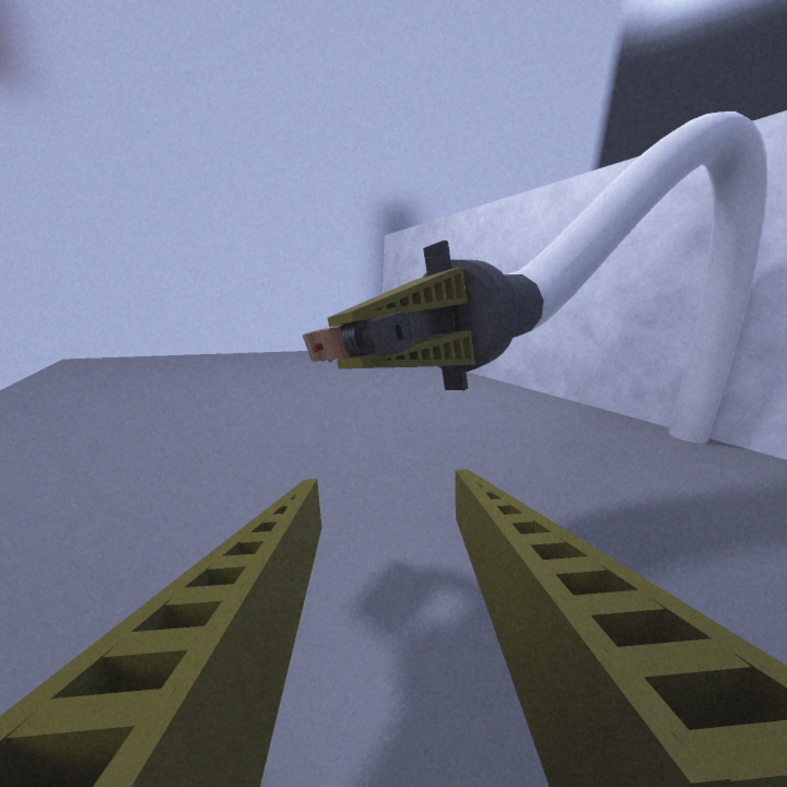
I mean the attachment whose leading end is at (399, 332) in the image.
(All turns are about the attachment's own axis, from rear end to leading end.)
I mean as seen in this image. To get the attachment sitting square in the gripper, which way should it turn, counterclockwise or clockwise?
Clockwise
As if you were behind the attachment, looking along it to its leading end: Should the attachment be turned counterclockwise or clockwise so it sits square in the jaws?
Counterclockwise
